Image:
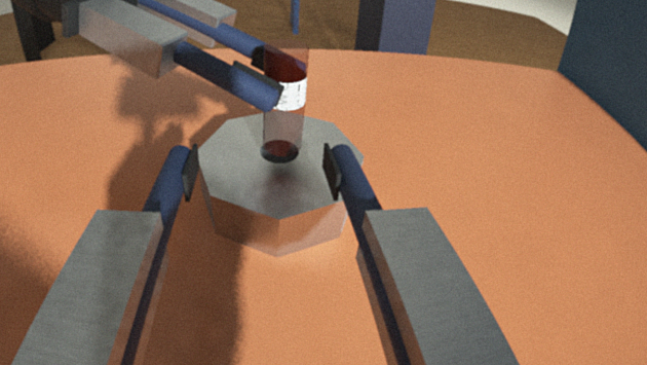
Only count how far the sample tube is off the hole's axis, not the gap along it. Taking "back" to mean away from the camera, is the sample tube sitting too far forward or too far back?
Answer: too far forward
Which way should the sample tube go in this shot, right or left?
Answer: It should go left.
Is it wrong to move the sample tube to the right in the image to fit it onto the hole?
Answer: Yes
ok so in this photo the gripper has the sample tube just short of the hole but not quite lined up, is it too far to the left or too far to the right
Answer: too far to the right
